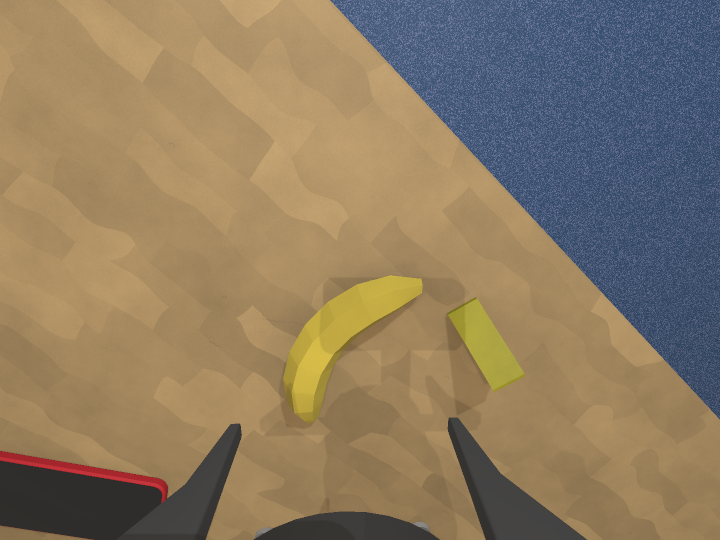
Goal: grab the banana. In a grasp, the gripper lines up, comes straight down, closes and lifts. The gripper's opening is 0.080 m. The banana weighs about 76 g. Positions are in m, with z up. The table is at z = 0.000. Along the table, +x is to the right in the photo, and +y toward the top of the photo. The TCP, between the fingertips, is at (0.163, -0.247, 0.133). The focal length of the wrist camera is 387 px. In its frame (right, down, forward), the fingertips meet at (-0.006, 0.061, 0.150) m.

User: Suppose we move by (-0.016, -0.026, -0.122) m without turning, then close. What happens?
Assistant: It's held firmly, and lifts cleanly.

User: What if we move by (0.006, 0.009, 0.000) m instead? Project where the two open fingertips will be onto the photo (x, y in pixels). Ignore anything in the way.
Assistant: (254, 408) and (464, 403)

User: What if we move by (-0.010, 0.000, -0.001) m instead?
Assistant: (216, 428) and (422, 422)

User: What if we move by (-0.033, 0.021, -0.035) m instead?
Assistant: (183, 337) and (360, 333)

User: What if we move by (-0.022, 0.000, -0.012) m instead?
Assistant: (194, 410) and (388, 405)

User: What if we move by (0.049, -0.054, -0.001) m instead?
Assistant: (366, 527) and (548, 521)

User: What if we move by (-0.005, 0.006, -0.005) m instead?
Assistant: (231, 408) and (434, 403)

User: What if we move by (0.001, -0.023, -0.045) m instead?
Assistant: (270, 404) and (424, 399)

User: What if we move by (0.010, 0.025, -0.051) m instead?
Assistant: (283, 313) and (446, 310)
